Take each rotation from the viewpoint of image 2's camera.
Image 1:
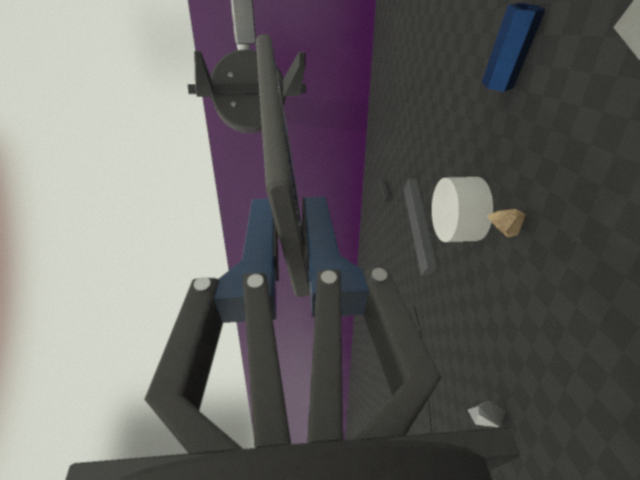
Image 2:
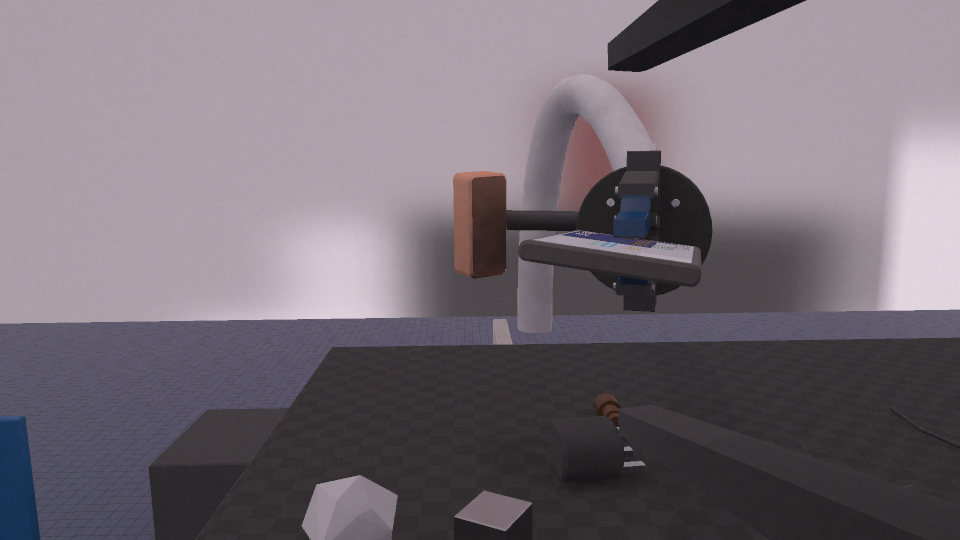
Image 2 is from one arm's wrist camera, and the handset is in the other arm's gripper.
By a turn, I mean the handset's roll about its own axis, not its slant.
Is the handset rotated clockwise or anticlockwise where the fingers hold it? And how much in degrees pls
7 degrees clockwise

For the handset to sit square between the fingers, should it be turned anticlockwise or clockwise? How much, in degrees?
7 degrees anticlockwise

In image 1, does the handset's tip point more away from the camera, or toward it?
away
